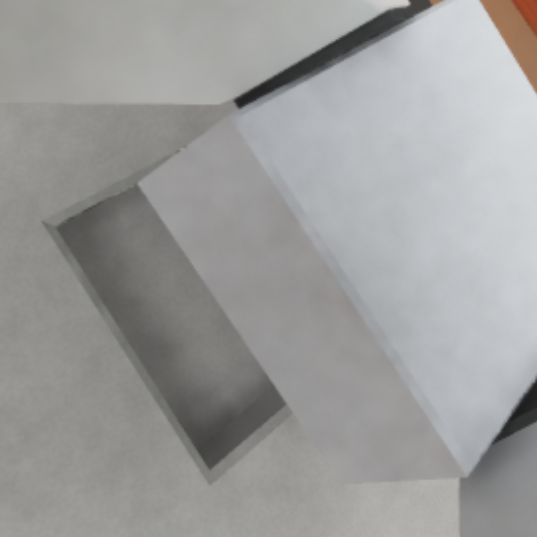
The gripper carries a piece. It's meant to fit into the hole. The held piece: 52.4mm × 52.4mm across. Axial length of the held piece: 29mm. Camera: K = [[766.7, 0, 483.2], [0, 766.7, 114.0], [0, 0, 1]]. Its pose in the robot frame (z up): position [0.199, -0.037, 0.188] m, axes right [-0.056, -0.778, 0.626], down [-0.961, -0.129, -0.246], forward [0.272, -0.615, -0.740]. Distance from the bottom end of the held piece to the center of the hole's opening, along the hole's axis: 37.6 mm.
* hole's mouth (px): (256, 268)
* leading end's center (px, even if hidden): (356, 240)
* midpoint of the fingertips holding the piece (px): (438, 197)
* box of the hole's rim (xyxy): [56, 99, 409, 471]
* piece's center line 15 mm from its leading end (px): (411, 218)
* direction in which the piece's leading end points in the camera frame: [-0.68, 0.34, 0.65]
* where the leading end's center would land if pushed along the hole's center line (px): (264, 263)
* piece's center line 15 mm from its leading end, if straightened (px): (405, 228)
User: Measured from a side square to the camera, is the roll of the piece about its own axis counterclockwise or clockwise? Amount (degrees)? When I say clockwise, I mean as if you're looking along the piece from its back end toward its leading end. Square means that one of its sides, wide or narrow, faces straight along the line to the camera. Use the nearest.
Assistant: 14° counterclockwise
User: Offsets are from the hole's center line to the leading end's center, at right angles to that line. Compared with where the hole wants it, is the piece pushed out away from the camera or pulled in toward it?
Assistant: Pushed out
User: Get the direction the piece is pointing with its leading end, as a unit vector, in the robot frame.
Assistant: [-0.11, 0.08, -0.99]
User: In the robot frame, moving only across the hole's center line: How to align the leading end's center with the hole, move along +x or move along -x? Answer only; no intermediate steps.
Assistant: -x
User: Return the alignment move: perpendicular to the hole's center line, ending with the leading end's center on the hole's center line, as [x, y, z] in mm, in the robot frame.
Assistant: [-0.9, 1.6, 0.0]
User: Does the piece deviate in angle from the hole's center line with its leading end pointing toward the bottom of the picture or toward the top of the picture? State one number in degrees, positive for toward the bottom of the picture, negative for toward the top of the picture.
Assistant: 5
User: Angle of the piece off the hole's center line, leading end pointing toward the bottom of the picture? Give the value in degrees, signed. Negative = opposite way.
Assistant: 5
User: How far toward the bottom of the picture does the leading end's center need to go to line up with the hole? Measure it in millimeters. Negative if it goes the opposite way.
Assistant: 0.6
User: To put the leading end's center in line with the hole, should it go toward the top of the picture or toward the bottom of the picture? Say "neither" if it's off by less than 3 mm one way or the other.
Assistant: neither
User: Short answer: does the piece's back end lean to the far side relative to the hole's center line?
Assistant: yes
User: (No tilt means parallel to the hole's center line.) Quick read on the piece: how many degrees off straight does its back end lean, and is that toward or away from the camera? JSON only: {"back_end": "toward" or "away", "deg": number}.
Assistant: {"back_end": "away", "deg": 6}
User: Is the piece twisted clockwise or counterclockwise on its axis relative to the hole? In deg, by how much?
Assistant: 1° counterclockwise
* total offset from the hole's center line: 1.9 mm
